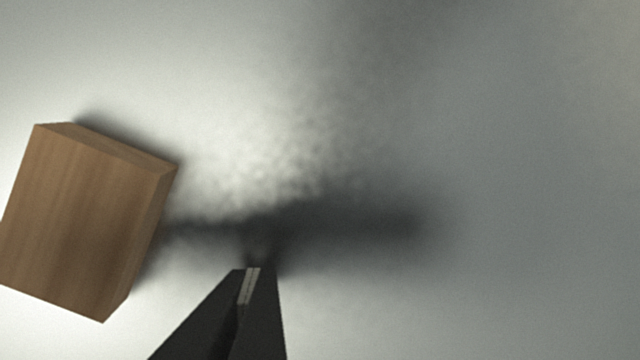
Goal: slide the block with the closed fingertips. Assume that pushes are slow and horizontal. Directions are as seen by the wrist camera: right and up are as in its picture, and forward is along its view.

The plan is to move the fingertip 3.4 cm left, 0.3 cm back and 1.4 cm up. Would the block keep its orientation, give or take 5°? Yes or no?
Yes

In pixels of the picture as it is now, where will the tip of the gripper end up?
(122, 227)
